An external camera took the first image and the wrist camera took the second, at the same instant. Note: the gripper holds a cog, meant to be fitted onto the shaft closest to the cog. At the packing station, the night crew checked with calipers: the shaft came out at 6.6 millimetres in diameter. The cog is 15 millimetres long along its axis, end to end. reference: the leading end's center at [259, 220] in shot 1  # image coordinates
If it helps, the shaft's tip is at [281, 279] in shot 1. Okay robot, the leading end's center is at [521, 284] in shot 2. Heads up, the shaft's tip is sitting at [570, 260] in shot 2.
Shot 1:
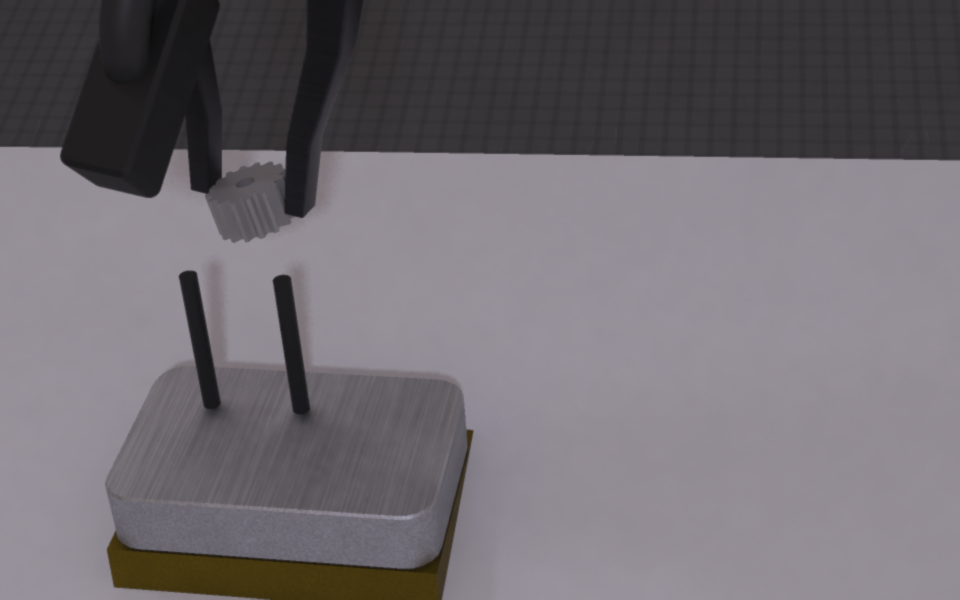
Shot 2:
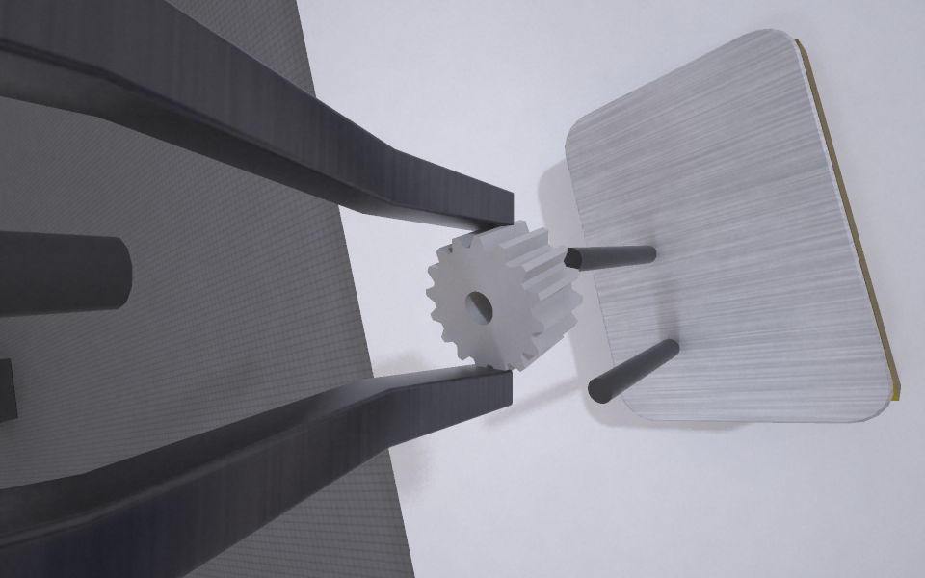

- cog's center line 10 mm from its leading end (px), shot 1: [250, 195]
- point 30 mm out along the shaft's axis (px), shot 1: [271, 207]
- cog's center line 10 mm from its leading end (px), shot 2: [494, 299]
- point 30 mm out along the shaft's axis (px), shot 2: [501, 265]
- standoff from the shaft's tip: 24.5 mm
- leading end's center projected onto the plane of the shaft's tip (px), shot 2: [575, 277]
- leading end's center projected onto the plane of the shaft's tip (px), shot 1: [268, 279]
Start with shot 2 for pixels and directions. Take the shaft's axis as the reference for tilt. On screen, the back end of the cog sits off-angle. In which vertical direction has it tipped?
Down
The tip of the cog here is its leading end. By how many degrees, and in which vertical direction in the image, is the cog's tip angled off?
13° up
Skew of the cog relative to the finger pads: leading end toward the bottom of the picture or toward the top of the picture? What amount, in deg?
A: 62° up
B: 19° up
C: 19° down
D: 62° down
B
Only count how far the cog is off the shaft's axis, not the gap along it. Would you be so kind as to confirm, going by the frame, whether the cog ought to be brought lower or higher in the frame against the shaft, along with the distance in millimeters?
Higher, 4.6 mm
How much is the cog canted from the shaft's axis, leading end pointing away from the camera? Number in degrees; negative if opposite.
-1
